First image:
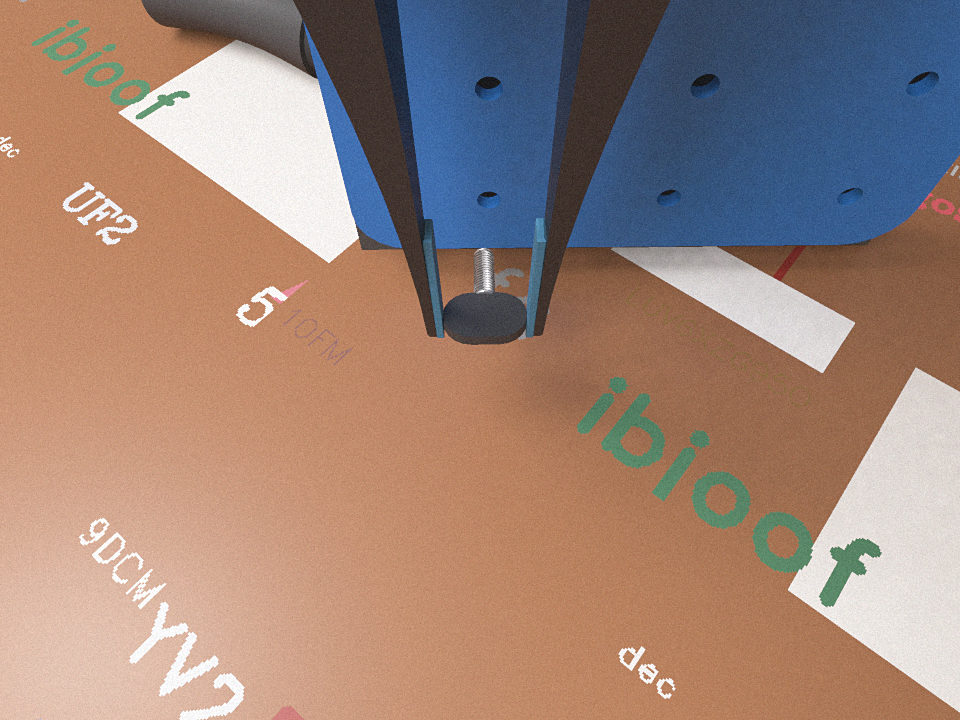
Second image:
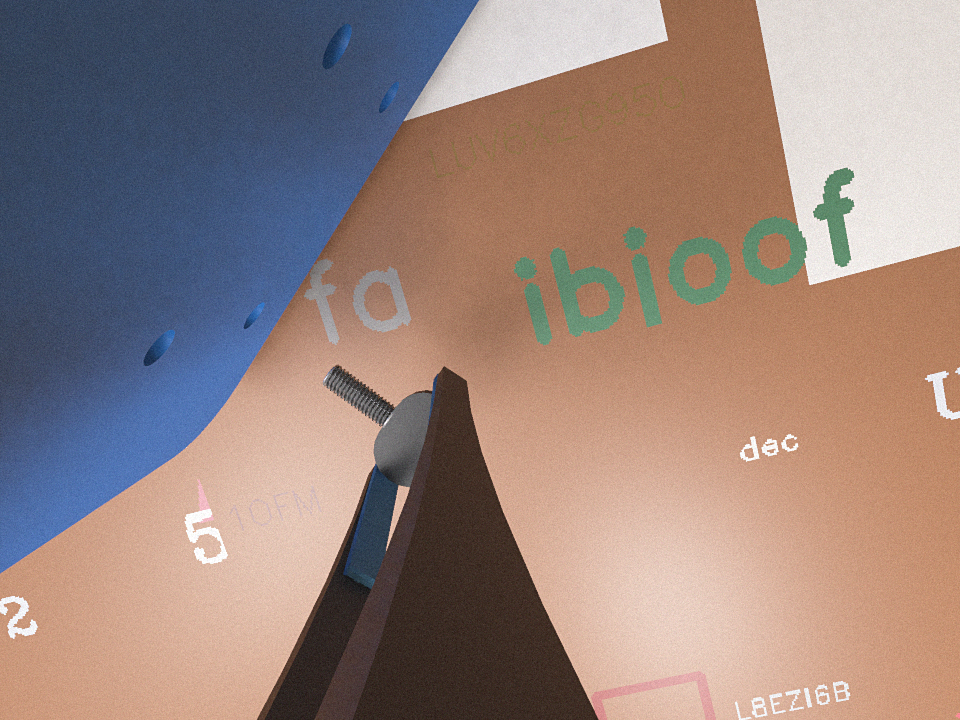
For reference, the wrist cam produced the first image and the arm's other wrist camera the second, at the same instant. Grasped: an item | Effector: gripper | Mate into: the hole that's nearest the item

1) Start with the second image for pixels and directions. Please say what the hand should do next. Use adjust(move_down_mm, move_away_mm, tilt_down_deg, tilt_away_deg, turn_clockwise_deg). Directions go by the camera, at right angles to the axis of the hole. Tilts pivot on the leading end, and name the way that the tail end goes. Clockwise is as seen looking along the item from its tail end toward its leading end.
adjust(-1.1, -1.1, -2, 7, 0)
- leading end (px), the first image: [483, 255]
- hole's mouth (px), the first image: [488, 200]
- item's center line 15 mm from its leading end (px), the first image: [484, 300]
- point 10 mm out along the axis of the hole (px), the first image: [489, 230]
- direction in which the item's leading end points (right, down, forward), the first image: [-0.01, -0.79, 0.61]
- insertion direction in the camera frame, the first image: [0.00, -0.86, 0.51]
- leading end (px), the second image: [330, 374]
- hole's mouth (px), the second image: [254, 315]
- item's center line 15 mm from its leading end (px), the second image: [395, 421]
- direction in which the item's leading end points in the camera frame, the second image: [-0.81, -0.58, 0.06]
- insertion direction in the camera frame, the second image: [-0.82, -0.57, -0.06]
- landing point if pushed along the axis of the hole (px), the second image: [251, 321]
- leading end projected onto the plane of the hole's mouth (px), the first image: [483, 202]
